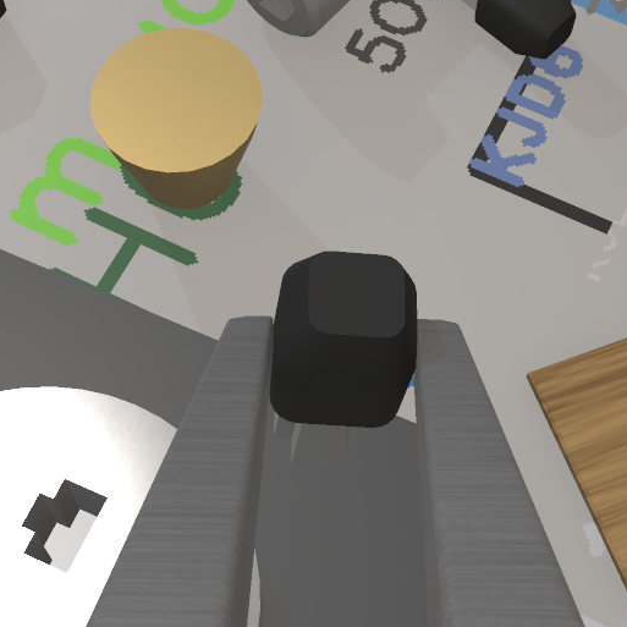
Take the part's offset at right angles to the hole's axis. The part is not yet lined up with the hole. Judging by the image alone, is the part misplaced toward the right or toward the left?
Toward the right
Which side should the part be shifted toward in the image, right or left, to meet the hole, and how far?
Left, 35.0 mm
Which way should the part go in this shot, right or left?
It should go left.
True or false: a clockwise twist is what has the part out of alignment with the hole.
False
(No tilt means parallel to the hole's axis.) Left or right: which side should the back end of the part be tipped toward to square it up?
Left
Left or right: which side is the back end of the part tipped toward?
Right
